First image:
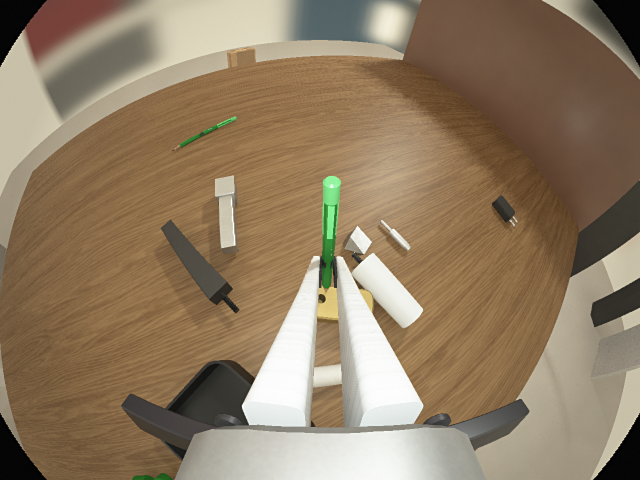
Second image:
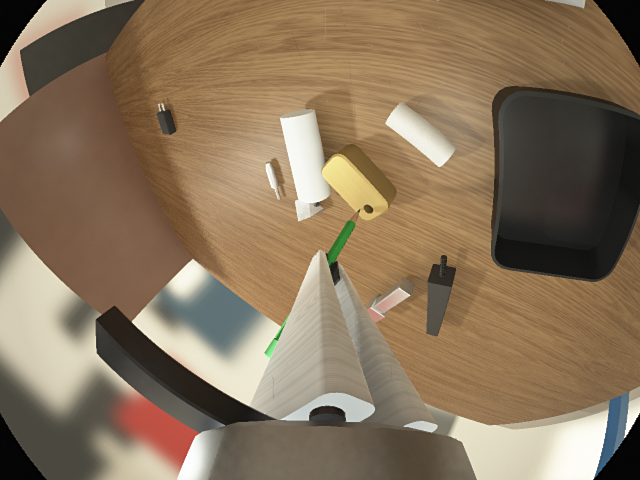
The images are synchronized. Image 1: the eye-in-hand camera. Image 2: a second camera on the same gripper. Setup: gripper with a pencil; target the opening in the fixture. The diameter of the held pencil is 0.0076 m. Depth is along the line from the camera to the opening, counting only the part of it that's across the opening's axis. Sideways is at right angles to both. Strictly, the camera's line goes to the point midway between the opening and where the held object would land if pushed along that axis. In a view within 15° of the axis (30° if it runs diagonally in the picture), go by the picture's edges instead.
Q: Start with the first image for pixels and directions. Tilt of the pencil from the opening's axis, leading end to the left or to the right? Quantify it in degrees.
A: 8° right
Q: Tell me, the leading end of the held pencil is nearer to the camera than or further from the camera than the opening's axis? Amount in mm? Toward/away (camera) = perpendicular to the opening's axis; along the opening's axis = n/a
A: 7 mm further
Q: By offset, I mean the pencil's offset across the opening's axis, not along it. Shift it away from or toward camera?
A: Toward
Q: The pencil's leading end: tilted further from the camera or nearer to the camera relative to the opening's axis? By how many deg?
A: 2° nearer
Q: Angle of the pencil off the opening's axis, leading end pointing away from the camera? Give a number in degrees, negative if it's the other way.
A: -2
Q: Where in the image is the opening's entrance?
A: (321, 298)
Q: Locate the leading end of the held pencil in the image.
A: (325, 292)
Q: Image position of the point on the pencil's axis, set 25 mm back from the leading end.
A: (326, 280)
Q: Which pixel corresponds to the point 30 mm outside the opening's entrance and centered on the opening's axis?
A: (325, 289)
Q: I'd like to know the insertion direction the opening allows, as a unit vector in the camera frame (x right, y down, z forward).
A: [-0.11, 0.47, 0.87]
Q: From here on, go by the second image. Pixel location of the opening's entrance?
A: (368, 209)
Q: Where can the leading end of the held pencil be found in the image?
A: (359, 209)
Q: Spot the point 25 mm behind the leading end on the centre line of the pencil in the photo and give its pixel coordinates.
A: (346, 231)
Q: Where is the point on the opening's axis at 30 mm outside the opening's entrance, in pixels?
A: (351, 232)
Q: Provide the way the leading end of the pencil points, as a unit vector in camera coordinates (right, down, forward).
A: [0.49, -0.74, 0.46]
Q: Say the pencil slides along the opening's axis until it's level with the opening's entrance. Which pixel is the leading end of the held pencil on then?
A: (360, 209)
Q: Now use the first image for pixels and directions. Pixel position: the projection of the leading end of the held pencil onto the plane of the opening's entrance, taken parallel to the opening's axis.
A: (325, 292)
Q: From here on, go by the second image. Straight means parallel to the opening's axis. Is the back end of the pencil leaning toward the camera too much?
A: No
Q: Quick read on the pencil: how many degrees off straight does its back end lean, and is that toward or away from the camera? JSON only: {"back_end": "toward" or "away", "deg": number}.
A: {"back_end": "away", "deg": 7}
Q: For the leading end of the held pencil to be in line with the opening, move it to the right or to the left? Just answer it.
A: Right
